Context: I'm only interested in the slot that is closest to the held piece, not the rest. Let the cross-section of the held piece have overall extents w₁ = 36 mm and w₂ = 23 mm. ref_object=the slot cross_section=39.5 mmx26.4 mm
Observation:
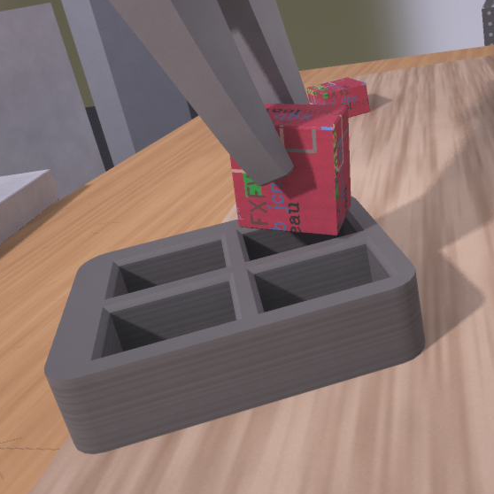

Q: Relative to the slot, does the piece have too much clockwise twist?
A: Yes.
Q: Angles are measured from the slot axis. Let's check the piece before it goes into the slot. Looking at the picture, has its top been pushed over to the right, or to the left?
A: Right
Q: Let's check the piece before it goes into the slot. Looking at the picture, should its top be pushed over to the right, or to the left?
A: Left
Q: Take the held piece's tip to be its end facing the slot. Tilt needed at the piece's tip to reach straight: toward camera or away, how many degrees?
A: Toward, 6°
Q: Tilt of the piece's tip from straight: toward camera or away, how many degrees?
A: Away, 6°
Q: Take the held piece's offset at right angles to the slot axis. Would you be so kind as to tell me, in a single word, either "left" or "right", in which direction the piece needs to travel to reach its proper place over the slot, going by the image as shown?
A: left
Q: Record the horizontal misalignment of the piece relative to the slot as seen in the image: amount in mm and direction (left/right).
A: 0.8 mm right
